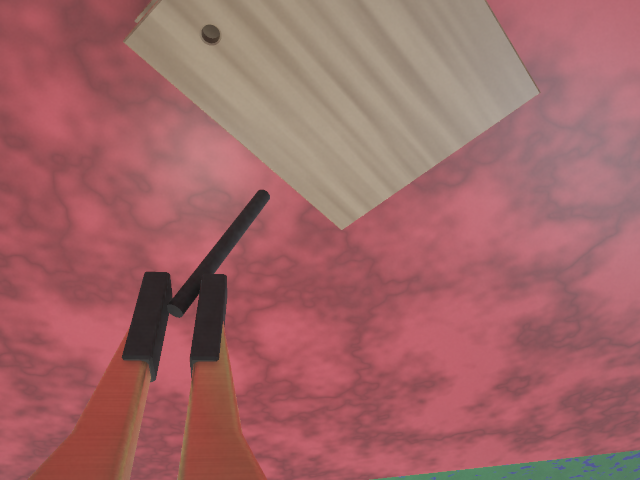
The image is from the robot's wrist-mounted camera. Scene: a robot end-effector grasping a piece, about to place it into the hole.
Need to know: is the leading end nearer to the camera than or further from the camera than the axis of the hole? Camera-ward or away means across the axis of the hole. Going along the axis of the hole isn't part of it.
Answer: Further
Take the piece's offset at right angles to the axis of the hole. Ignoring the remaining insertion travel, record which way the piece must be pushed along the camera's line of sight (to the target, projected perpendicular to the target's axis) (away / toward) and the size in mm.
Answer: Toward, 40.2 mm
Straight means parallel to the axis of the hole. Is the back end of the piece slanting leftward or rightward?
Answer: It slants leftward.
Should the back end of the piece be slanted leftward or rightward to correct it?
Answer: It should be slanted rightward.
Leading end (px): (263, 195)
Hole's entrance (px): (210, 34)
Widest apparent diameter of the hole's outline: 20 px
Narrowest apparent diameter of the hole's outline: 18 px
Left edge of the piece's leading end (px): (257, 192)
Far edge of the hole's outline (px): (210, 43)
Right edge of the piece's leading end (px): (270, 197)
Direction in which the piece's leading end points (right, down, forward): [0.35, -0.62, 0.71]
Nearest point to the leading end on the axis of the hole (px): (208, 45)
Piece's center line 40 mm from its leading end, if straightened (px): (263, 302)
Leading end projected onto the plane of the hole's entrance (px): (263, 181)
